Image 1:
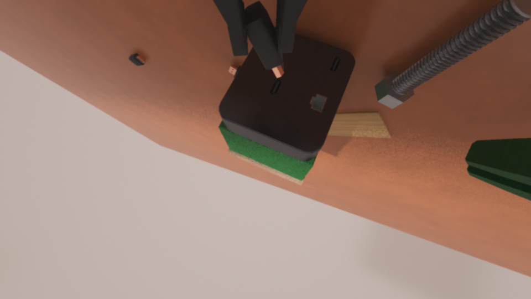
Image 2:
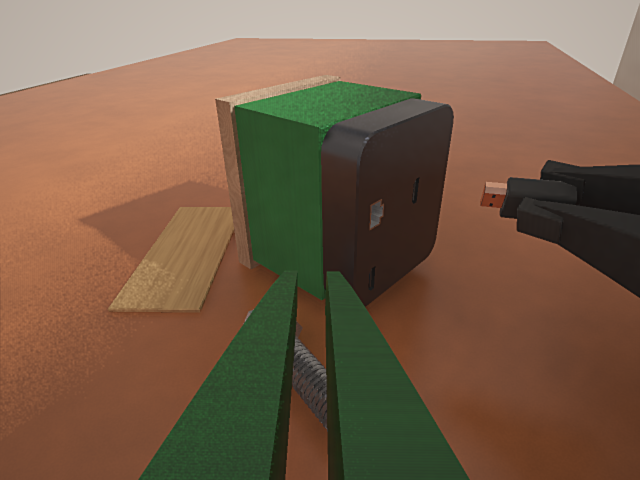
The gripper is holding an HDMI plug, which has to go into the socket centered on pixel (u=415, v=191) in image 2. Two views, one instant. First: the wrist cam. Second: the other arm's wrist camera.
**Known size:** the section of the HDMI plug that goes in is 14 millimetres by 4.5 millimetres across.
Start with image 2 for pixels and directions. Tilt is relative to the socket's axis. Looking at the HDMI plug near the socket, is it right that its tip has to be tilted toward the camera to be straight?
No
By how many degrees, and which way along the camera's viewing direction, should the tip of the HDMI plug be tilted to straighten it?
24° away from the camera
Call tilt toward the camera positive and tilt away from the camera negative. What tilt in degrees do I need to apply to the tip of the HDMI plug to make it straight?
-24°
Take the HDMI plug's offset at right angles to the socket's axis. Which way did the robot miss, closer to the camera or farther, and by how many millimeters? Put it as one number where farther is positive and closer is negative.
-11 mm
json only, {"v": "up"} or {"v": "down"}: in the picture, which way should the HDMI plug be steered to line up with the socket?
{"v": "down"}
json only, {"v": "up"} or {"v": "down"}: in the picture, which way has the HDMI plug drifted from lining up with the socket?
{"v": "up"}
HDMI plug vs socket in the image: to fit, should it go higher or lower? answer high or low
low
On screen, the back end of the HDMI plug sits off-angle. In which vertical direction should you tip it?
Down
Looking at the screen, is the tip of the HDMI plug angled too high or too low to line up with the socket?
Too low
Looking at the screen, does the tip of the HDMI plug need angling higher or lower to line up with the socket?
Higher
